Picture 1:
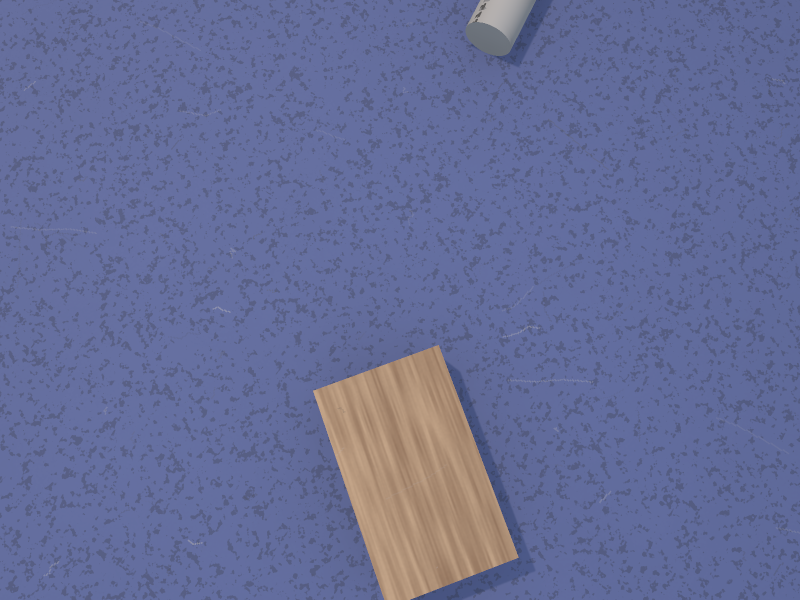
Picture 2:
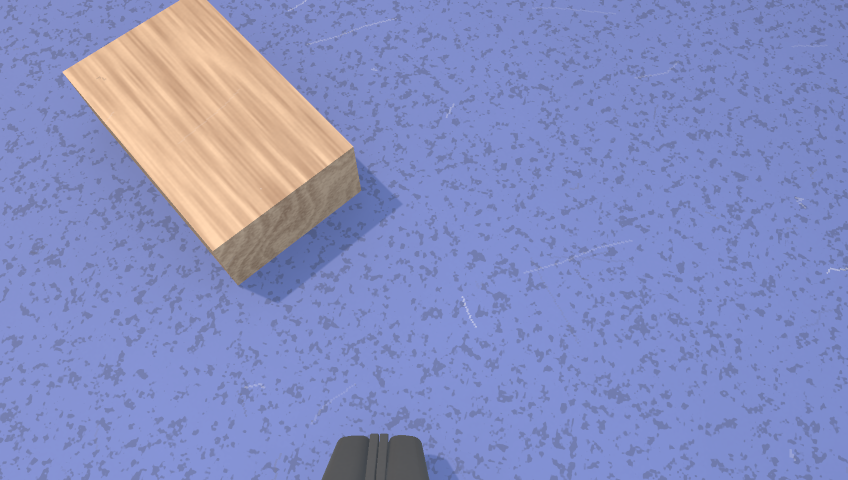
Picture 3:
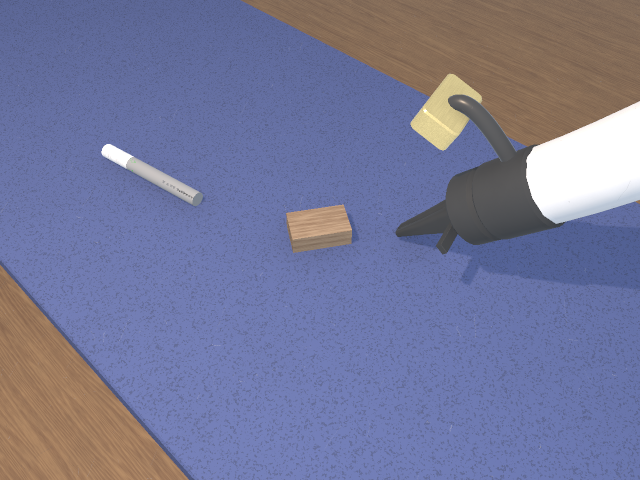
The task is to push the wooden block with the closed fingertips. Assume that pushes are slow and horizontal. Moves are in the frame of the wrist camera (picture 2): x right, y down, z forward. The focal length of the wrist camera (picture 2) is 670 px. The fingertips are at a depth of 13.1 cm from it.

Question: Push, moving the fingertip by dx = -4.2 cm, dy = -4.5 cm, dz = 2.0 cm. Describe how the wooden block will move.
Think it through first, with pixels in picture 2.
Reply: The push goes from [379, 446] to [199, 222].
In picture 2, it goes mostly up.
The center of mass is at [216, 133]. Projected to the push's height, it's at [218, 137].
The push's line passes left of the center of mass.
Pushing up, left of the center of mass, turns it clockwise.
Answer: It slides, and turns clockwise by about 15° (seen from above).
